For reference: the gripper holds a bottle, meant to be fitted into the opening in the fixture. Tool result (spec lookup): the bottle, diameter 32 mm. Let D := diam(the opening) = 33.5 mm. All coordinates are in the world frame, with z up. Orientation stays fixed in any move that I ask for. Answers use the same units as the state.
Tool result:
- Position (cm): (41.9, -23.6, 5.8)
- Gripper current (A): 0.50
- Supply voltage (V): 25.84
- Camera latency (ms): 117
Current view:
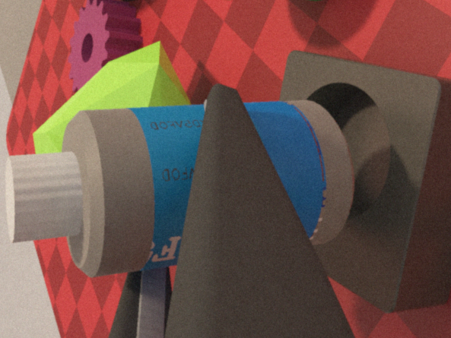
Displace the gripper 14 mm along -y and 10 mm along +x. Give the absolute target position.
(42.9, -25.0, 5.8)
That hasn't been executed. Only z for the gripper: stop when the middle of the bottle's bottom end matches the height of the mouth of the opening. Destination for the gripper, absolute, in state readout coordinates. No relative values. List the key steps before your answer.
Now at (41.9, -23.6, 5.8)
Move by (0.0, 0.0, -1.1)
x: 41.9 + 0.0 = 41.9
y: -23.6 + 0.0 = -23.6
z: 5.8 - 1.1 = 4.7
Answer: (41.9, -23.6, 4.7)
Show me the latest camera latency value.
117 ms
